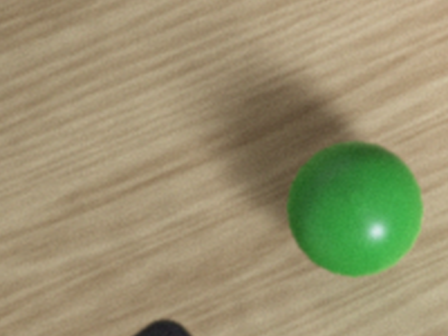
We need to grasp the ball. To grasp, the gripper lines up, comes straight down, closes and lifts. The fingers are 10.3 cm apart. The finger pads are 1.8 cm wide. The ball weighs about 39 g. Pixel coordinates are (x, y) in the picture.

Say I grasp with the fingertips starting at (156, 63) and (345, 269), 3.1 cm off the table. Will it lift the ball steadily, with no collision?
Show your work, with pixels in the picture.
Way in: a finger hits the ball at (366, 249).
Answer: No.
